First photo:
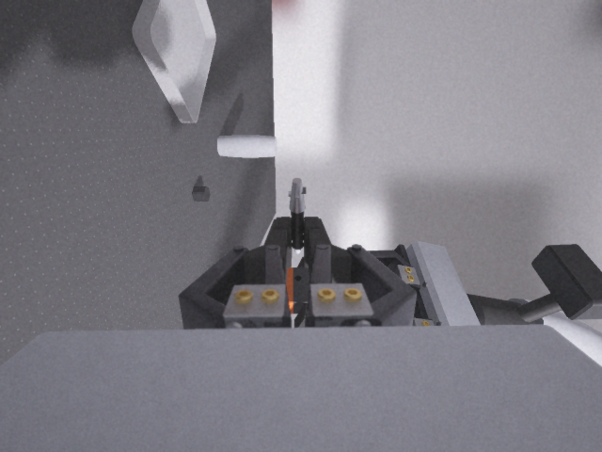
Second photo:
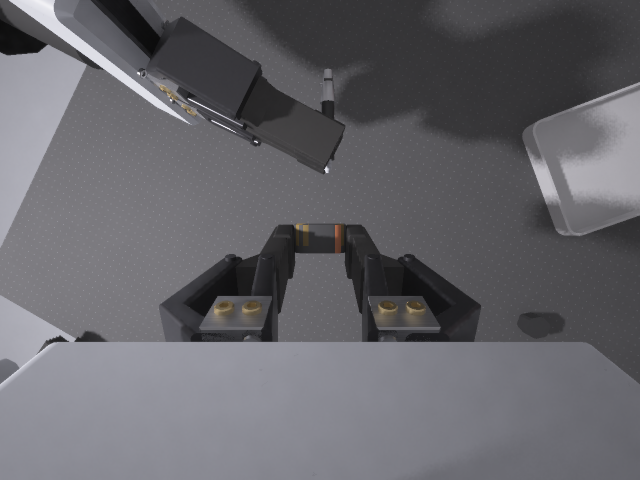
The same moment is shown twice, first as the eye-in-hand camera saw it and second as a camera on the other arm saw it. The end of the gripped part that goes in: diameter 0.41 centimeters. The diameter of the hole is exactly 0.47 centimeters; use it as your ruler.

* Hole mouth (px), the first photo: (297, 278)
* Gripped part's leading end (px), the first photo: (297, 252)
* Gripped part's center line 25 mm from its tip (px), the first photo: (297, 225)
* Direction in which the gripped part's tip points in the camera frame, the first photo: [0.00, 0.69, 0.72]
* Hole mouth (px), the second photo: (328, 223)
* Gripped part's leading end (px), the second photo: (327, 173)
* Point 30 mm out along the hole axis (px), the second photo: (328, 171)
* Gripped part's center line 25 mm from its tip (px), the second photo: (328, 128)
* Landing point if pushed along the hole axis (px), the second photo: (327, 223)
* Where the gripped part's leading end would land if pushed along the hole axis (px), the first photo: (298, 278)
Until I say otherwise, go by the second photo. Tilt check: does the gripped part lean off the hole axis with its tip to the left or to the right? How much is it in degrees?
0°
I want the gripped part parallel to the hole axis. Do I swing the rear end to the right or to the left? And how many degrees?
0°
